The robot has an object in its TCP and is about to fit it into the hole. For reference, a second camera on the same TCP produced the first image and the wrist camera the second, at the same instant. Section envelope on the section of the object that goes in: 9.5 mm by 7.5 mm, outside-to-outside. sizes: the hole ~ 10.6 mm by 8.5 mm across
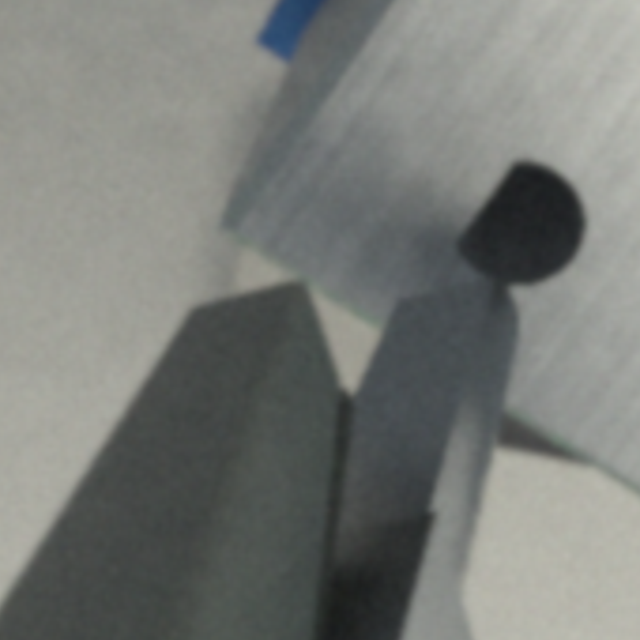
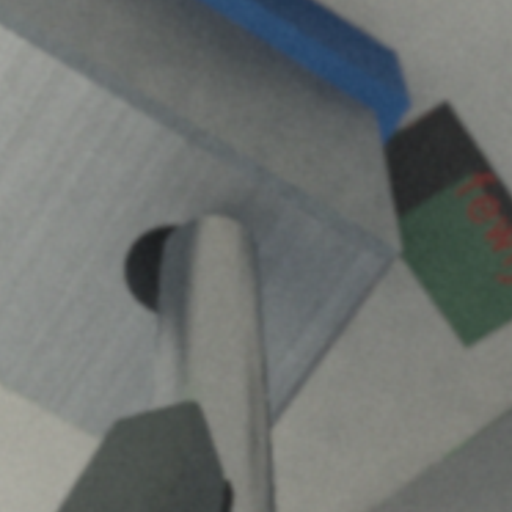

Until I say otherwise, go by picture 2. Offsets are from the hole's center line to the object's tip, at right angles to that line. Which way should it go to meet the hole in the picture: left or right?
Left
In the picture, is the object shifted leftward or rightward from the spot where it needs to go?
It's shifted rightward.
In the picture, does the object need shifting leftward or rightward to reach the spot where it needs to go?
It needs shifting leftward.
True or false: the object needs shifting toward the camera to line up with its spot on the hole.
False
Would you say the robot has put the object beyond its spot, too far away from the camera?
No
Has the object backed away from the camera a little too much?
No
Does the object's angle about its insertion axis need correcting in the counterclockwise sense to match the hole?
Yes.
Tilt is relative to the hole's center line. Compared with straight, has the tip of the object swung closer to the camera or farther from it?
closer
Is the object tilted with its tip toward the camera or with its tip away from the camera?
It's tilted 7° with its tip toward the camera.
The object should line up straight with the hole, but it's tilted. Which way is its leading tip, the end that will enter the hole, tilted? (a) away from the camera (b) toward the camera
b
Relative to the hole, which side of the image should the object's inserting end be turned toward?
Right
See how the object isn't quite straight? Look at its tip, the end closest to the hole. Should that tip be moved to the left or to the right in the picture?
Right
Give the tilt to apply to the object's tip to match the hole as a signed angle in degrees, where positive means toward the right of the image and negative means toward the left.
+6°
